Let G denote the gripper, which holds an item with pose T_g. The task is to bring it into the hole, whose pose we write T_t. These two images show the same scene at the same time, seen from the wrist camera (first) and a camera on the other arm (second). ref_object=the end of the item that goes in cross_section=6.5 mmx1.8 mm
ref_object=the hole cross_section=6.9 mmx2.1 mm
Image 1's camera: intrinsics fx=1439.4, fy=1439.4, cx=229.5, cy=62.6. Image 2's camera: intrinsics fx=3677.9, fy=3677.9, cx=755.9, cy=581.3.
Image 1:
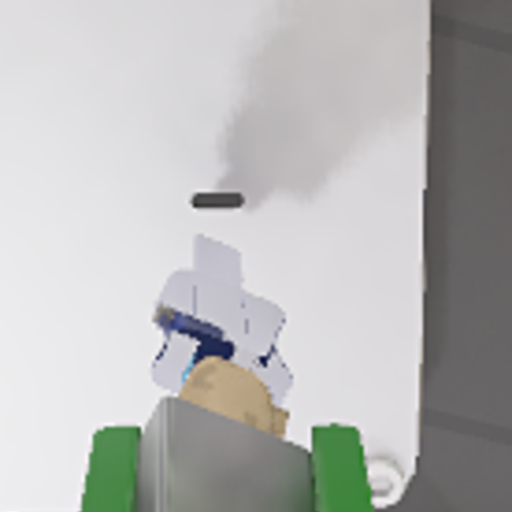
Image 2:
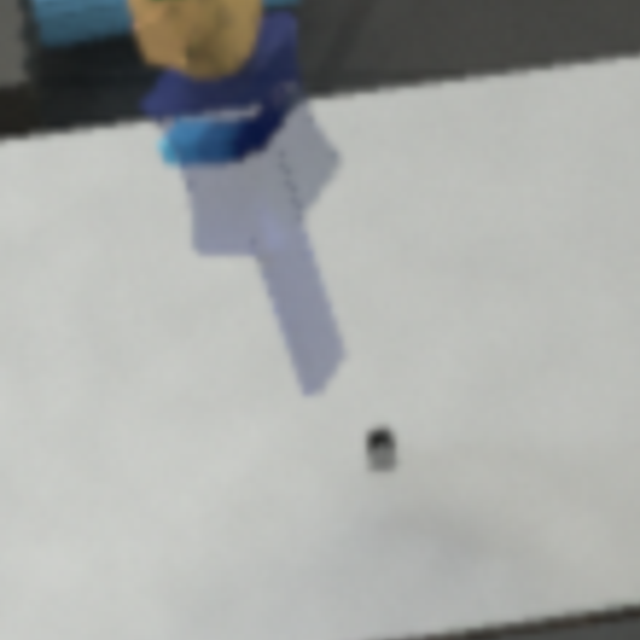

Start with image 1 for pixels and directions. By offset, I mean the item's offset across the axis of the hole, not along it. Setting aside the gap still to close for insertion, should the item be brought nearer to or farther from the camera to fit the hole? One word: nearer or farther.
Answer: nearer
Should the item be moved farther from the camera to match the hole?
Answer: No
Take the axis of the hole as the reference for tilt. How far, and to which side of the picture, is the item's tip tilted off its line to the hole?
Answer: 1.7° to the left
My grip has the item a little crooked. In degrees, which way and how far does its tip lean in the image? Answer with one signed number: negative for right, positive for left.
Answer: 1.7°
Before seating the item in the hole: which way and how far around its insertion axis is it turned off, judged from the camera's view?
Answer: clockwise 26.3°
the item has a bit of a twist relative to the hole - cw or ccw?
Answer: cw
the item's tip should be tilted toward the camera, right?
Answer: no
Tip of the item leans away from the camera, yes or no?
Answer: No
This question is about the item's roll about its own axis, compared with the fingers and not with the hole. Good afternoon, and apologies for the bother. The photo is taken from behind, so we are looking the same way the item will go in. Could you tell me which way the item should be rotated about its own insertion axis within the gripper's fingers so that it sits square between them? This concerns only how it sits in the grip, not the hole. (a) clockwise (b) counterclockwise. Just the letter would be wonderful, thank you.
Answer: b
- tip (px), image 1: [216, 247]
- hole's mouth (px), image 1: [217, 200]
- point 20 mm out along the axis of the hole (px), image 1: [216, 256]
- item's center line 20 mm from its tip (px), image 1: [220, 333]
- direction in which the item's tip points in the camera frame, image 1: [-0.03, -0.37, 0.93]
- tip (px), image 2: [324, 373]
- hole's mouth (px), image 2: [381, 450]
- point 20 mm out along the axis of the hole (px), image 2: [347, 230]
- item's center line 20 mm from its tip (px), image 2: [252, 157]
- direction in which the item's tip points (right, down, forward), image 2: [0.21, 0.79, 0.57]
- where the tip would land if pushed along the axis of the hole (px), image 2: [337, 455]
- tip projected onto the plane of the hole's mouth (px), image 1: [217, 226]
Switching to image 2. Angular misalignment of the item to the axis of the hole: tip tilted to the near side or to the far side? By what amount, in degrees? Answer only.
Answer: 1.3 degrees to the far side
